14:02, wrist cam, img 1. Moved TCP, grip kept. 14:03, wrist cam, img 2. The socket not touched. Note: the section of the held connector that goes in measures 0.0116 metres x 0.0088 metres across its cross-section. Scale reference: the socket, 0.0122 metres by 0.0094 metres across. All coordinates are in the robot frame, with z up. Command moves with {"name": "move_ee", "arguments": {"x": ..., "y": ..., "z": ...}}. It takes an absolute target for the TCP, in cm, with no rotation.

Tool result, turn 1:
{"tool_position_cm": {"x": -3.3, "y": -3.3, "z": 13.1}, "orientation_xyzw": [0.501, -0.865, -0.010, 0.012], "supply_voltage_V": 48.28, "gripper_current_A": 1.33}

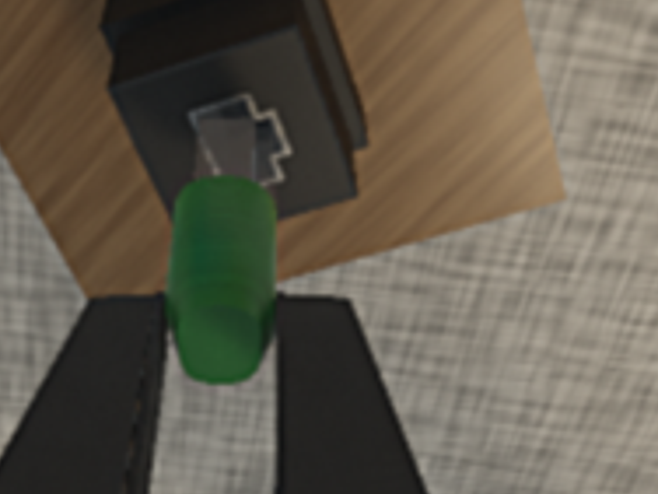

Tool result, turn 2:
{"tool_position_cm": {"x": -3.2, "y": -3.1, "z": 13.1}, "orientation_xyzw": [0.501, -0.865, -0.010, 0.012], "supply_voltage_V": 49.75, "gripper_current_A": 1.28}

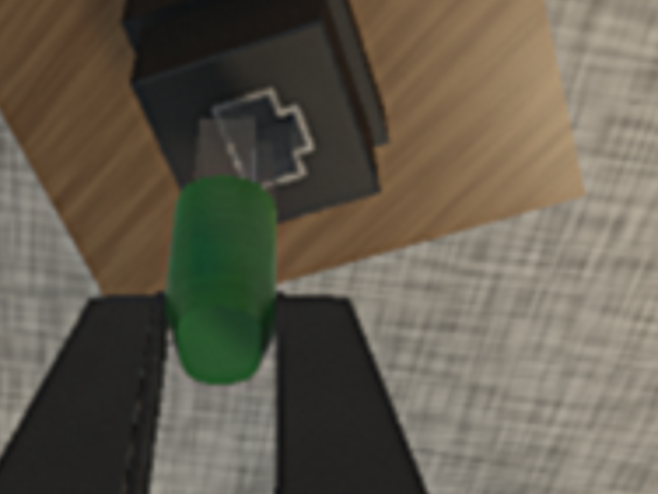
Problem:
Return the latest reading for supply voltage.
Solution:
49.75 V
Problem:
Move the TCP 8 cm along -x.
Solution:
{"name": "move_ee", "arguments": {"x": -11.2, "y": -3.1, "z": 13.1}}
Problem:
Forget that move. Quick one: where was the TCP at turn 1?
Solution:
{"x": -3.3, "y": -3.3, "z": 13.1}
